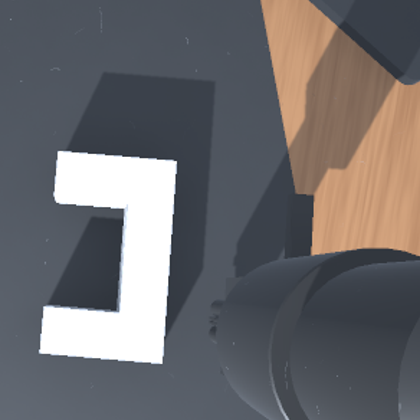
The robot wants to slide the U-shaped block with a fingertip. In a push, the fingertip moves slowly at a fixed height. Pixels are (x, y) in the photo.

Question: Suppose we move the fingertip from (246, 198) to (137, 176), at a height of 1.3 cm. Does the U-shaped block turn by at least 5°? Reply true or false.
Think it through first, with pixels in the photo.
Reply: In the photo, it goes mostly left.
The center of mass is at (119, 257).
The push's line passes above the center of mass.
Pushing left, above the center of mass, turns it counterclockwise.
Answer: true
